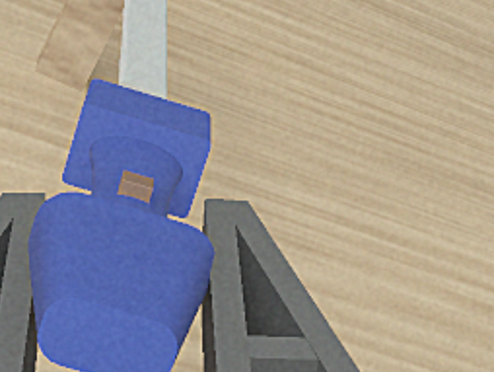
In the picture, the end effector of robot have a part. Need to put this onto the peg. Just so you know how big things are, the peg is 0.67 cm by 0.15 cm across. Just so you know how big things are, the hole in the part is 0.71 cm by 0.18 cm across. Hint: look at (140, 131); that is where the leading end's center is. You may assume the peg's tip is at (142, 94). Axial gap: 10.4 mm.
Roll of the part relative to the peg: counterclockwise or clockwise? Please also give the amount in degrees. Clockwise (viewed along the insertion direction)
counterclockwise, 9.3°
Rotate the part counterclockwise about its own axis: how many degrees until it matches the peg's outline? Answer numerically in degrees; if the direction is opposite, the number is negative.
-9.3
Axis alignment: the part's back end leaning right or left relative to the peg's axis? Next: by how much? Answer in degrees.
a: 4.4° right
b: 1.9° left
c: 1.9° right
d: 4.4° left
b
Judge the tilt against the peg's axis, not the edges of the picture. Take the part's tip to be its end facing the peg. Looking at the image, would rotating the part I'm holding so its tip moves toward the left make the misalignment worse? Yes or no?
No
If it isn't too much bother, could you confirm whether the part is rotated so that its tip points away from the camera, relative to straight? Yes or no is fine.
Yes
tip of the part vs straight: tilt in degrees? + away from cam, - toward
+11.2°
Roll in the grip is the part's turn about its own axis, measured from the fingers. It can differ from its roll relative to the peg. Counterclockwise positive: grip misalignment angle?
-14.6°
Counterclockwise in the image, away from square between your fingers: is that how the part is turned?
No
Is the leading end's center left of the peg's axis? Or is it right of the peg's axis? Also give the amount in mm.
0 mm
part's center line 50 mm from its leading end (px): (114, 298)
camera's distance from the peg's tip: 16.3 cm
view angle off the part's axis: 16.4°
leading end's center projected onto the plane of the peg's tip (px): (142, 94)
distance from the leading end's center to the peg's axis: 0 mm
